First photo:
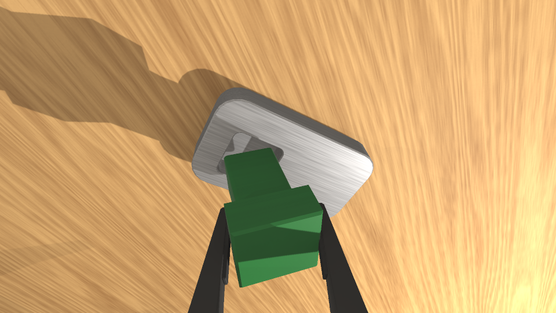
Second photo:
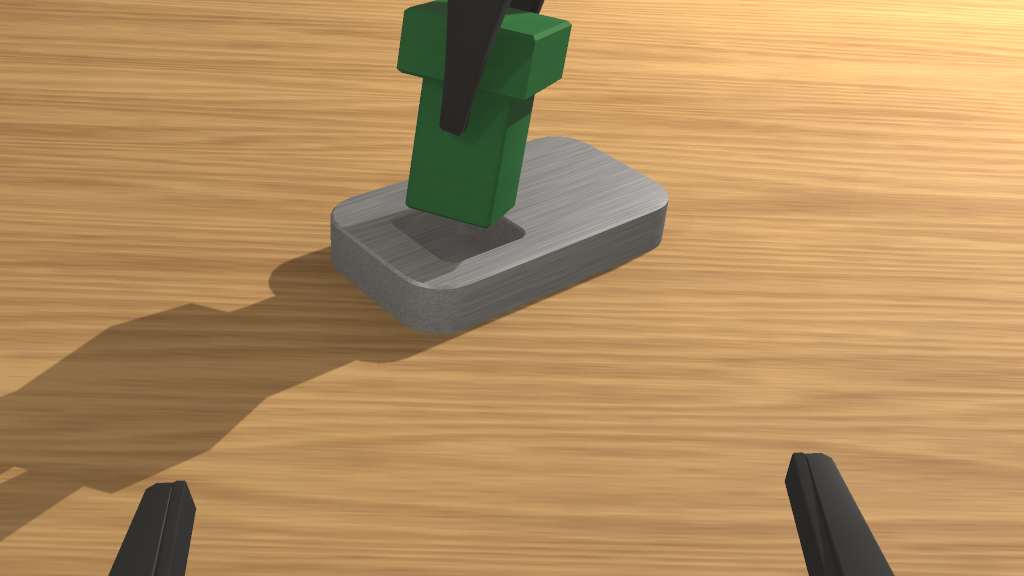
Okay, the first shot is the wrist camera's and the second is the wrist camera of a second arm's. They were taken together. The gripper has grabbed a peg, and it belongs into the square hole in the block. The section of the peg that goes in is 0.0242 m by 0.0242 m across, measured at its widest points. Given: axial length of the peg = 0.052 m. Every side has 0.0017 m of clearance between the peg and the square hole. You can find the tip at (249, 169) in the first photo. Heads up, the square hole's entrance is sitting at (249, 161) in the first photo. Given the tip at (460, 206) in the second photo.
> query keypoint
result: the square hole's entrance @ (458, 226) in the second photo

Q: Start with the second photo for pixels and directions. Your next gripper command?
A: Swing the peg's rear end 6° left and 10° toward the camera, pivoting on its tip. Turn it 30° clockwise, as seen from its rear end. Then slide it straight in.
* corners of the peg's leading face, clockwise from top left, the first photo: (224, 156), (270, 147), (271, 182), (230, 191)
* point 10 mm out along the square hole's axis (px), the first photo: (250, 173)
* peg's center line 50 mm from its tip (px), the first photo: (278, 248)
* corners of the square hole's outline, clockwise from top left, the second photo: (387, 219), (466, 193), (529, 234), (449, 264)
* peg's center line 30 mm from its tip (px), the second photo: (478, 98)
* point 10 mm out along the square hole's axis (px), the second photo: (460, 194)
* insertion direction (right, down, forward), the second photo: [-0.07, 0.83, 0.55]
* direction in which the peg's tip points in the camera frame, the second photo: [-0.17, 0.91, 0.38]
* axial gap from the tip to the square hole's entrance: 6.7 mm
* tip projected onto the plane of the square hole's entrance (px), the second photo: (459, 227)
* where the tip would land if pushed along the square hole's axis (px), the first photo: (249, 162)
